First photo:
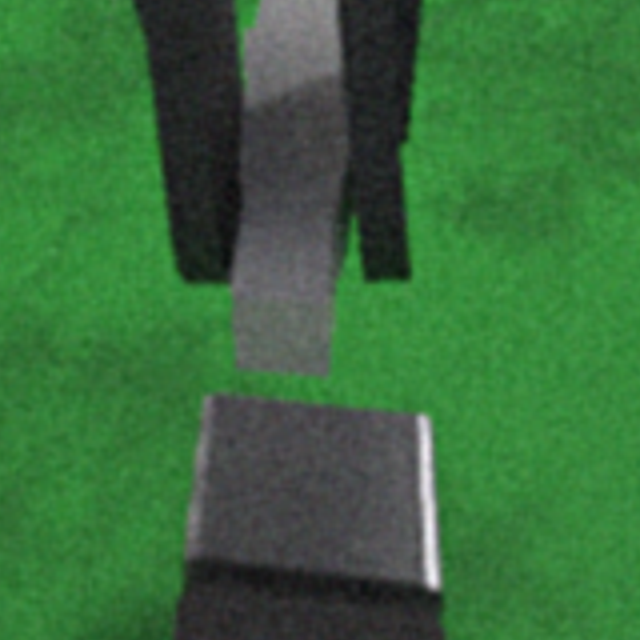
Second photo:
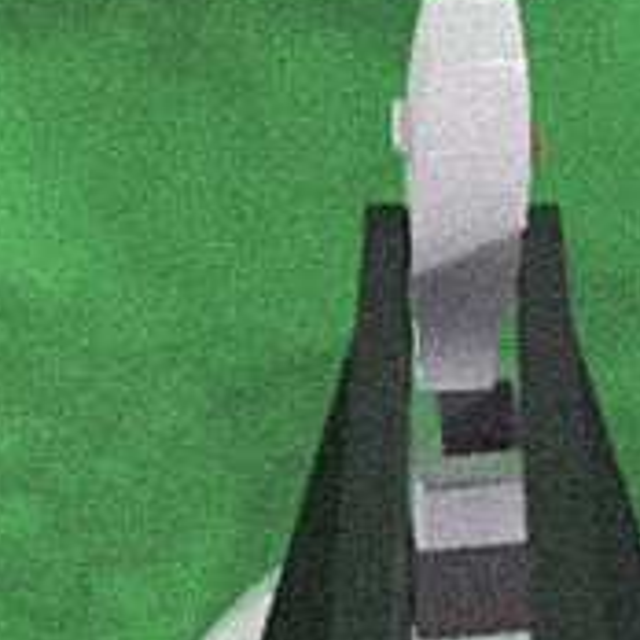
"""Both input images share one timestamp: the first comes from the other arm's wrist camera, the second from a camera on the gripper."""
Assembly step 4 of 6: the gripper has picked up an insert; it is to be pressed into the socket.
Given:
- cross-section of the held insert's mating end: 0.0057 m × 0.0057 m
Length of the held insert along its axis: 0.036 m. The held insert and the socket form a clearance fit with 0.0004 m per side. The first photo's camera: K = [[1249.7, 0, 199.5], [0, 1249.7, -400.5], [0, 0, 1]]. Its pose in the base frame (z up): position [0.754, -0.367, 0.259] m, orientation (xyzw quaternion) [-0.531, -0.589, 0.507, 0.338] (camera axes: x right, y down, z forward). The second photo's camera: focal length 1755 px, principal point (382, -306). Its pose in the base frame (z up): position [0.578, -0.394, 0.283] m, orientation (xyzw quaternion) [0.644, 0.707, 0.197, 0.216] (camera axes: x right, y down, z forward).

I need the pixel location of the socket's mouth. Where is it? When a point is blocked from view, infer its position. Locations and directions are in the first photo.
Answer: (314, 483)

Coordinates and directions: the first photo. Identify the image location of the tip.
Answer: (280, 336)

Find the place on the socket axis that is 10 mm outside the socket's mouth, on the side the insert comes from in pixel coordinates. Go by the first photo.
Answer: (319, 323)

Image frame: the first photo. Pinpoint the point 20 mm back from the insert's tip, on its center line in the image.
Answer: (304, 108)

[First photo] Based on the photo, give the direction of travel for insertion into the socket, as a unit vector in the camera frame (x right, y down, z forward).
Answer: [-0.12, 0.28, -0.95]

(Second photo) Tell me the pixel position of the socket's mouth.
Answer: (479, 417)

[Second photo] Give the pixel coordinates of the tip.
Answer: (452, 358)

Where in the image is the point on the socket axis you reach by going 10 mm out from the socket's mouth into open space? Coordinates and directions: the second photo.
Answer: (481, 340)

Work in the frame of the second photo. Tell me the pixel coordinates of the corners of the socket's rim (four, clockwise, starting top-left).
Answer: (434, 385), (512, 378), (524, 450), (444, 457)

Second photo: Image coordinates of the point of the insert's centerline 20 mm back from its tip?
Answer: (463, 185)

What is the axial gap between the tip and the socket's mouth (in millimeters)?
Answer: 8.4 mm

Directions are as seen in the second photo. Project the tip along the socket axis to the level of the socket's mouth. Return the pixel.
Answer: (452, 423)

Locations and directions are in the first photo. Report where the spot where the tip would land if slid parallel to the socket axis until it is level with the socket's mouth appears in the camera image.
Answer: (271, 473)

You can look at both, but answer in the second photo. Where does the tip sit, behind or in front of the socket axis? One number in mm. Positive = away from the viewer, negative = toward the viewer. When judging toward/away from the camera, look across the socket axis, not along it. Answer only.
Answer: -0.7

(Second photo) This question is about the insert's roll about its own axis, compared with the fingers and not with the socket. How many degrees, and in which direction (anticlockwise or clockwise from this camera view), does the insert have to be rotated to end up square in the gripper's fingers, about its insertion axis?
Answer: 4°, clockwise

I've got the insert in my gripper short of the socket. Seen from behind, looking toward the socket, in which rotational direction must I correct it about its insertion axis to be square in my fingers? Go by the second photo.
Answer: Clockwise

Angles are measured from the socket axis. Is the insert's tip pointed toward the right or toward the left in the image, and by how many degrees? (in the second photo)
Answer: Toward the left, 2°

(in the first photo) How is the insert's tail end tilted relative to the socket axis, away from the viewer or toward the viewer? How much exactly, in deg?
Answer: 0°
